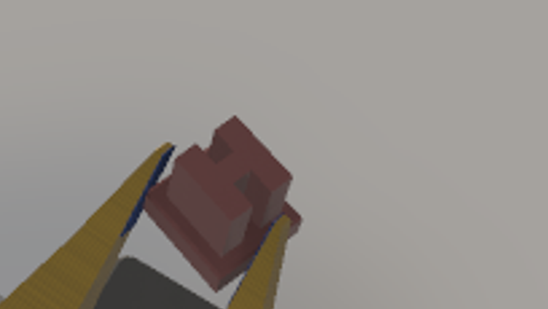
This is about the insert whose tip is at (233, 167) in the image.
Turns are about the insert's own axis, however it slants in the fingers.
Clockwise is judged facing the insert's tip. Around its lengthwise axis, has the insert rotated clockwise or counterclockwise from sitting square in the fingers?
Clockwise

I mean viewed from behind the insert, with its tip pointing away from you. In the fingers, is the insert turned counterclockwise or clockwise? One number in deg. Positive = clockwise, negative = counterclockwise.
-18

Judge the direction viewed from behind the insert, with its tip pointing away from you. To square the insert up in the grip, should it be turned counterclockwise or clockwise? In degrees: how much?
Clockwise, 18°
